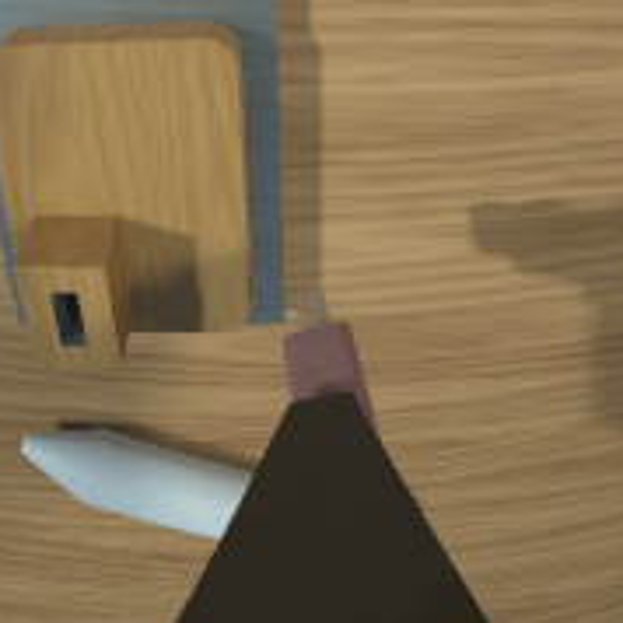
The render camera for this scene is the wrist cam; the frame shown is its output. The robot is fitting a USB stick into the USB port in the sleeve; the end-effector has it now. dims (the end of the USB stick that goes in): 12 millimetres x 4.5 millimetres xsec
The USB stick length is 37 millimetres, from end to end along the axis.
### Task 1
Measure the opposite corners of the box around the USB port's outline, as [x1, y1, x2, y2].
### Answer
[49, 292, 88, 346]
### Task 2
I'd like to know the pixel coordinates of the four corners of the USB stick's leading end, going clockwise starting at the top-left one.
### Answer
[293, 293], [321, 285], [337, 339], [311, 346]
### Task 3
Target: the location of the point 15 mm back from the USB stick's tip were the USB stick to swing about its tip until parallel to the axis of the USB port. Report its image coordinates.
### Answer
[323, 381]
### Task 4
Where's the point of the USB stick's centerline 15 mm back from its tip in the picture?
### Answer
[329, 380]
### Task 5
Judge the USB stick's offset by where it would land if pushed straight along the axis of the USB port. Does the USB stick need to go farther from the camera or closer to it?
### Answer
Farther from the camera, by 14 mm.
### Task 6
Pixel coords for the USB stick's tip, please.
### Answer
[316, 317]
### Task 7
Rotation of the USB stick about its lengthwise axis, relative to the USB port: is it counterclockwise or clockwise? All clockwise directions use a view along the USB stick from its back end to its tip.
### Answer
Counterclockwise
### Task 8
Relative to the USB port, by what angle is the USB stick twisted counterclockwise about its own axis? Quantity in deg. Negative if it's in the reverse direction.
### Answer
13
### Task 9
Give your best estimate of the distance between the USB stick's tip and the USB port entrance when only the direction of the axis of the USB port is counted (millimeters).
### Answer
9 mm
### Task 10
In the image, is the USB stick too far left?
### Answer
No
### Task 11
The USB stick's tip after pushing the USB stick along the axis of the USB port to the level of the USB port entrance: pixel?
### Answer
[312, 284]
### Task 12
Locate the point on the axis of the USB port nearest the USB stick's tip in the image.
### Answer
[59, 352]
